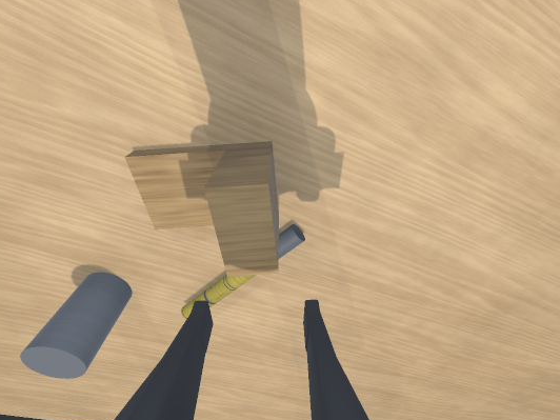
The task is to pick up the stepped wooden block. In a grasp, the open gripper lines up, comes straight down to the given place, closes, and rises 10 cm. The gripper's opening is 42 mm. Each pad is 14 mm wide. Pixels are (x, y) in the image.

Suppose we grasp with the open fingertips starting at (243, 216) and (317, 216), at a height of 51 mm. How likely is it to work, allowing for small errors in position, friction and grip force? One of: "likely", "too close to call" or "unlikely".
unlikely
